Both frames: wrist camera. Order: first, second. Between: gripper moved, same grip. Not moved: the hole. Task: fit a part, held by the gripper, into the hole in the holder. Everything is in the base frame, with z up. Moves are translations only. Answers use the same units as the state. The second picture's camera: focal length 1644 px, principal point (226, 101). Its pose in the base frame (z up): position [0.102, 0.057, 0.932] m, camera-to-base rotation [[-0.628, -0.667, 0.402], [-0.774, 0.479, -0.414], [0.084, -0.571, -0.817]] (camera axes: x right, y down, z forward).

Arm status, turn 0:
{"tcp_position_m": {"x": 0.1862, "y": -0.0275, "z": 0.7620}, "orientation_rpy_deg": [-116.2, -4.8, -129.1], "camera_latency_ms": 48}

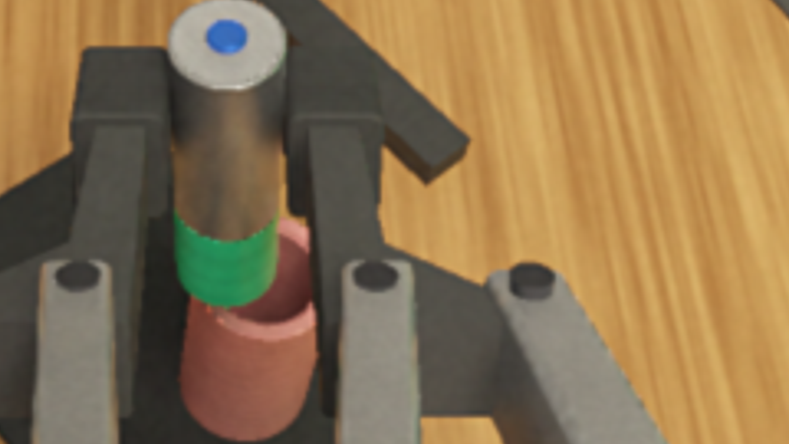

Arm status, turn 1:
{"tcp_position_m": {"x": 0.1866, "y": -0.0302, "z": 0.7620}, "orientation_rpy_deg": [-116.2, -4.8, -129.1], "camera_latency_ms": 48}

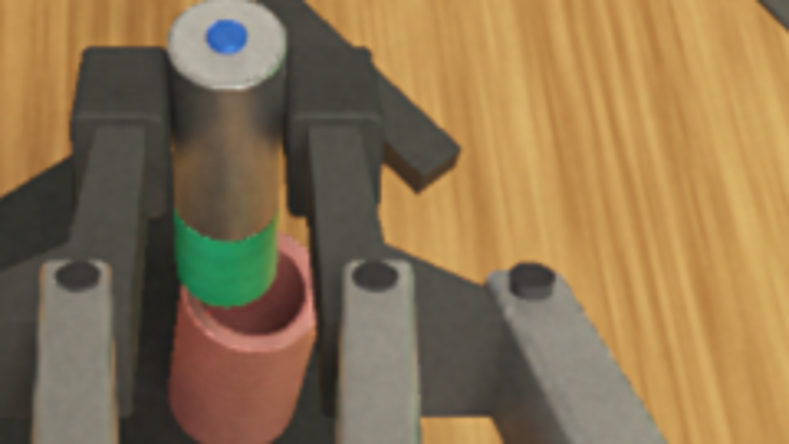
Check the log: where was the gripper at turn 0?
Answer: {"x": 0.1862, "y": -0.0275, "z": 0.7620}

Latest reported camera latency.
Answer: 48 ms

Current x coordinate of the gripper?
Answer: 0.1866 m

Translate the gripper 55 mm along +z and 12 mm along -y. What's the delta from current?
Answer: {"x": 0.0000, "y": -0.0120, "z": 0.0550}
